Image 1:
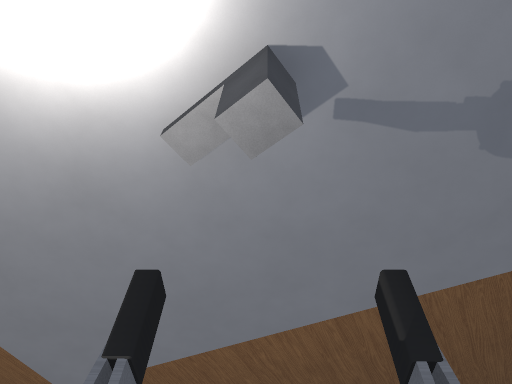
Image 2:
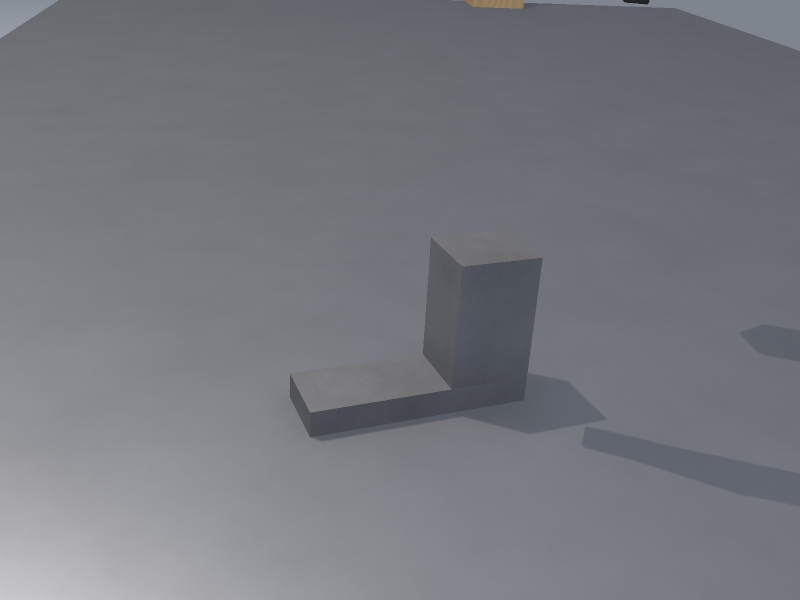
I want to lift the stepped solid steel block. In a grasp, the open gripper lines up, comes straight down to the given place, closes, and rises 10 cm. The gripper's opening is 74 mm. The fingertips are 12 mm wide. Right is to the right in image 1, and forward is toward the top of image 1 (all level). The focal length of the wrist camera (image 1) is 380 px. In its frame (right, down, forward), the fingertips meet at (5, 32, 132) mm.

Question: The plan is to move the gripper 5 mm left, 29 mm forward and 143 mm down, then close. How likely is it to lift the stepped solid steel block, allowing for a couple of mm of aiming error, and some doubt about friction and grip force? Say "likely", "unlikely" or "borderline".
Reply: unlikely

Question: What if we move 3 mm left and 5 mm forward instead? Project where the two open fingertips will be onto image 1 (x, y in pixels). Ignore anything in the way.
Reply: (152, 274) and (369, 274)

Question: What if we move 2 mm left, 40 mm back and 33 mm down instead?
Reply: (186, 287) and (340, 288)
